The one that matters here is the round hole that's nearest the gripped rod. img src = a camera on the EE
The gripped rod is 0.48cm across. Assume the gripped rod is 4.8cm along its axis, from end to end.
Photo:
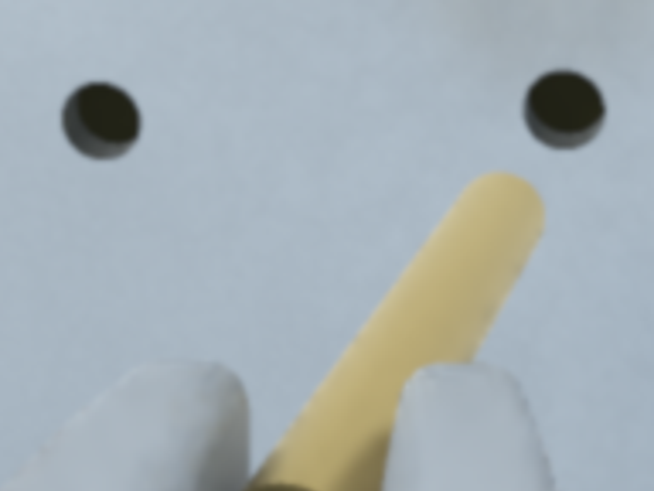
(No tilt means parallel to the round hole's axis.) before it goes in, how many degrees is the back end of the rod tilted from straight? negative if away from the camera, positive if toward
+3.8°
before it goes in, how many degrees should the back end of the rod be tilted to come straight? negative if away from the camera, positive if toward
-3.8°
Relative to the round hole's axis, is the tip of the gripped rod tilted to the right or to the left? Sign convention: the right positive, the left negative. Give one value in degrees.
4.0
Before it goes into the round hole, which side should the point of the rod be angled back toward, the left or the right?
It should be angled back toward the left.
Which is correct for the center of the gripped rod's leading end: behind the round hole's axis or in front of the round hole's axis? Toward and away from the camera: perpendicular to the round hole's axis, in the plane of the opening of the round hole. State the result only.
behind
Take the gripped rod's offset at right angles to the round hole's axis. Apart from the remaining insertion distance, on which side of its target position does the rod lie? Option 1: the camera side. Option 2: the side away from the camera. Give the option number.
2
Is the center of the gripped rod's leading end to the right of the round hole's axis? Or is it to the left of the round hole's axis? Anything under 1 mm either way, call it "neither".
left
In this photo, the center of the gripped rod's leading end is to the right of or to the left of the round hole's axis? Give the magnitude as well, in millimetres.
left, 2 mm
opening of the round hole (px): (563, 110)
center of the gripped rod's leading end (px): (500, 216)
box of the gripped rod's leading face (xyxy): [456, 172, 545, 260]
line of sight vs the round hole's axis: 16.6 degrees
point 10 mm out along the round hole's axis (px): (549, 159)
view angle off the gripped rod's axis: 16.1 degrees
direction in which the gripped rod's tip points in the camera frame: [0.15, -0.12, 0.98]
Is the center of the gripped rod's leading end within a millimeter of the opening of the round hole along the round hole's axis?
no
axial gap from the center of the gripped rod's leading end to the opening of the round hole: 19 mm
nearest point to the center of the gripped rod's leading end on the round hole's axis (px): (536, 207)
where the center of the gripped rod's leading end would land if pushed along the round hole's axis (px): (532, 118)
